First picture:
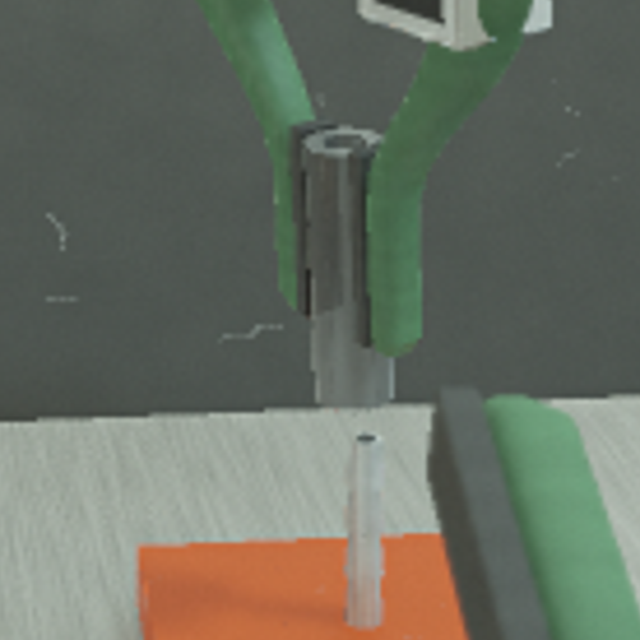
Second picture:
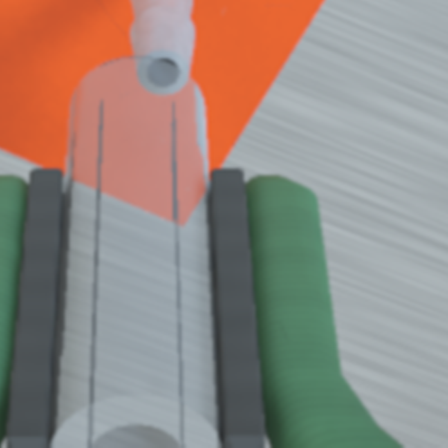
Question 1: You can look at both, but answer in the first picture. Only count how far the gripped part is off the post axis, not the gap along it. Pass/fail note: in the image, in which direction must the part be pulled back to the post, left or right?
Right

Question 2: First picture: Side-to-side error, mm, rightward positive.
-1.3 mm

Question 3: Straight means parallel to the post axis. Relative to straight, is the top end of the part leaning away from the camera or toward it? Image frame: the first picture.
It leans 2 degrees toward the camera.

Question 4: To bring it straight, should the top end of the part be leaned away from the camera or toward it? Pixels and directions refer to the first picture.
Lean it 2 degrees away from the camera.

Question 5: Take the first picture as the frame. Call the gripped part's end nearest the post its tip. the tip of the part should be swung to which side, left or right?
left

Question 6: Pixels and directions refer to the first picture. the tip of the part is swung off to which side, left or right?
right

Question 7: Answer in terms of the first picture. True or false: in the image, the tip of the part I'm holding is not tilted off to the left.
True

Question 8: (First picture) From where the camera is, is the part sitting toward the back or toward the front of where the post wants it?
back

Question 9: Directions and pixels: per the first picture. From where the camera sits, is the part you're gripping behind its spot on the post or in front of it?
Behind

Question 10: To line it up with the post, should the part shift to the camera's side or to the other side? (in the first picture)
the camera's side
